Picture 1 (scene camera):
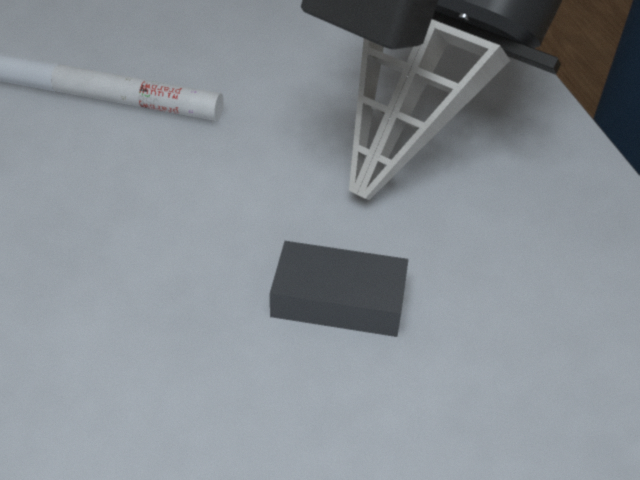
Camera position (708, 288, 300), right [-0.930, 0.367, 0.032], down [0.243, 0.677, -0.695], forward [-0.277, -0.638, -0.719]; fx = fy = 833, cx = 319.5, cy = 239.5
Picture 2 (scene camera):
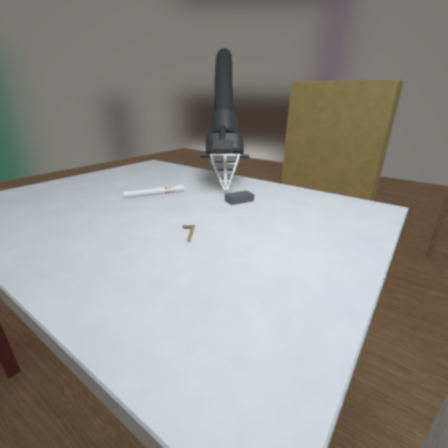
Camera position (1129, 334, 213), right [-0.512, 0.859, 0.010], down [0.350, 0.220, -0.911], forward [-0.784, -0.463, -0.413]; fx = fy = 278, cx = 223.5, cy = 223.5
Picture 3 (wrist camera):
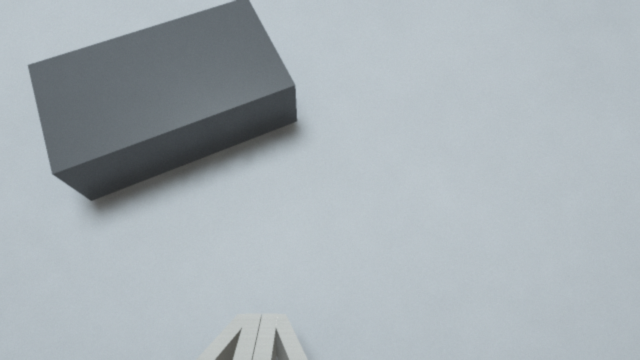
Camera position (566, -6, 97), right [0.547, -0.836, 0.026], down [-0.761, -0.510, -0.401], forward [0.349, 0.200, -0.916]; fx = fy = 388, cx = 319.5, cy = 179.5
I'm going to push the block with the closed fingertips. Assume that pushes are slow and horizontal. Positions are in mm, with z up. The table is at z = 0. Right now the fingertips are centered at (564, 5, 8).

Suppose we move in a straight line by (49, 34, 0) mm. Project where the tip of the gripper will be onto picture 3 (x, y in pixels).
(269, 94)

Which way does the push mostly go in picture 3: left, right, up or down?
up

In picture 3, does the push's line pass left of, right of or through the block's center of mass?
Right of it

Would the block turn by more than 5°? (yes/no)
yes
